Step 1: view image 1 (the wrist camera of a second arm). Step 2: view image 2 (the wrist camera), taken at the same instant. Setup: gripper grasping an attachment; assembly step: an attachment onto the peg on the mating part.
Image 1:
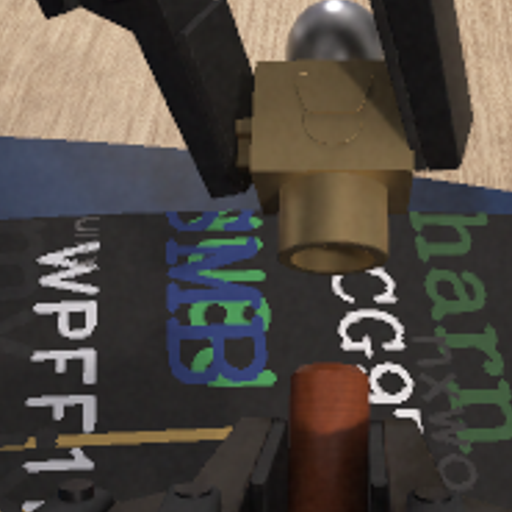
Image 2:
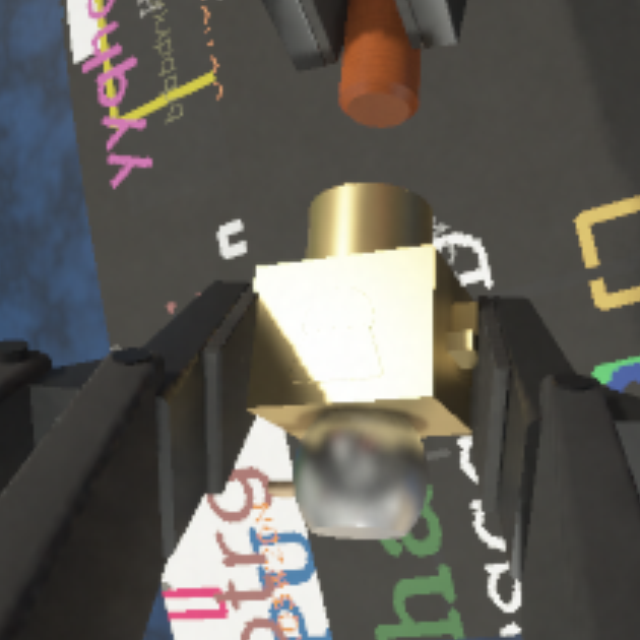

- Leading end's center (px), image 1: (332, 259)
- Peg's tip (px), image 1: (330, 368)
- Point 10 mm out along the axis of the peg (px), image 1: (331, 314)
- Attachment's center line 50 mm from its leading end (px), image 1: (335, 32)
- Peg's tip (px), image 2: (378, 110)
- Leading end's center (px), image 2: (371, 211)
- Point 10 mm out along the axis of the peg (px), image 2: (375, 158)
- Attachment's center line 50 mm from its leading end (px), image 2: (359, 510)
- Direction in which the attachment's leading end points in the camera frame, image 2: [0.03, -0.93, 0.37]
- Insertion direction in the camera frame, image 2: [0.05, -0.93, 0.37]
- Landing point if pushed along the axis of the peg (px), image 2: (378, 110)
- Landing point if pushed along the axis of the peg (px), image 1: (330, 368)
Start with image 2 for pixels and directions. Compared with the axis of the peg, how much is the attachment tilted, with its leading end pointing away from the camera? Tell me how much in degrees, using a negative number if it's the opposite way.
0
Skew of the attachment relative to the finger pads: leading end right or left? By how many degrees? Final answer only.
Left, 2°
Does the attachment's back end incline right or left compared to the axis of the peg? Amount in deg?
Right, 1°
